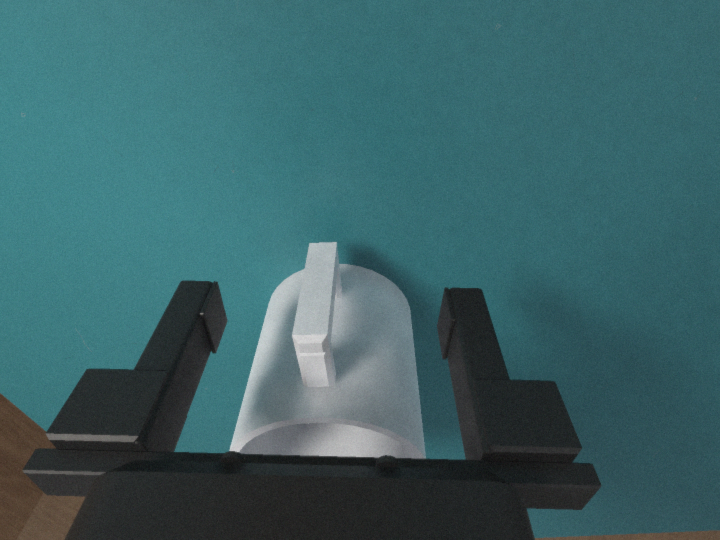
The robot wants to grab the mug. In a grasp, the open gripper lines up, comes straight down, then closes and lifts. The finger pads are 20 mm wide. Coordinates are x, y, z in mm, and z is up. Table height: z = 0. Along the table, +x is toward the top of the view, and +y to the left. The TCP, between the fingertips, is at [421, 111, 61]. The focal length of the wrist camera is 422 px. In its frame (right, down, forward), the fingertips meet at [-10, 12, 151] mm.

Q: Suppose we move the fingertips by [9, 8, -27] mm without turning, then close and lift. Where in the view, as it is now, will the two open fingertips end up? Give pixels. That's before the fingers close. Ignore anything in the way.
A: [216, 237] and [413, 242]

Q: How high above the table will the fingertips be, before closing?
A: 34 mm

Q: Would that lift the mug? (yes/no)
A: no

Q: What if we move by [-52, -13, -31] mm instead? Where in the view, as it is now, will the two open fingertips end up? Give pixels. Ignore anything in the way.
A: [287, 334] and [445, 338]

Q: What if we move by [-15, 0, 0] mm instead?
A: [231, 330] and [435, 335]

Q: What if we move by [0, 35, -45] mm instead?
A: [172, 230] and [348, 235]

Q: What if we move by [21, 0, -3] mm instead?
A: [212, 248] and [446, 255]

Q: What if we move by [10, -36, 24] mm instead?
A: [315, 333] and [575, 340]

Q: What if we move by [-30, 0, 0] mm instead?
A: [238, 355] and [431, 360]
